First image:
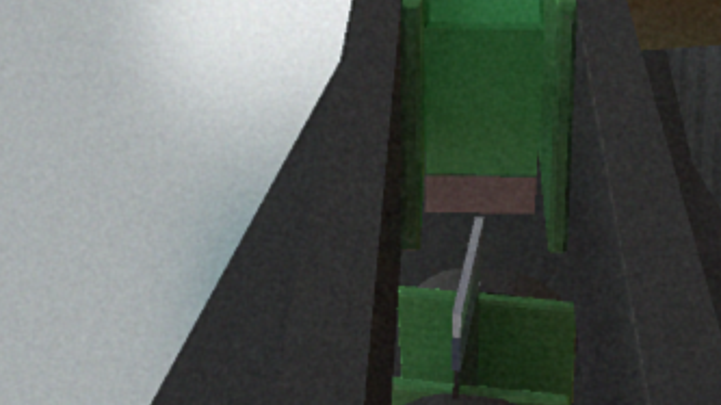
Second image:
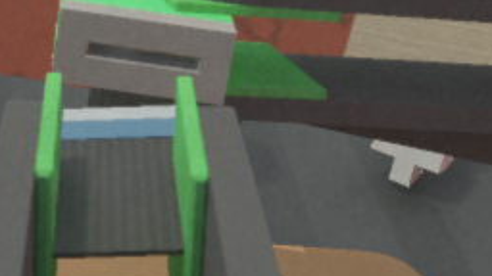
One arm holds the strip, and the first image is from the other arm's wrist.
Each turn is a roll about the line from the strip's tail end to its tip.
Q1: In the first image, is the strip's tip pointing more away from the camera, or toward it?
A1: toward
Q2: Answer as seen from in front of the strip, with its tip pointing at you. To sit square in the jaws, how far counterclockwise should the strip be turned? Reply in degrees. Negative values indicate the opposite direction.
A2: 3.7
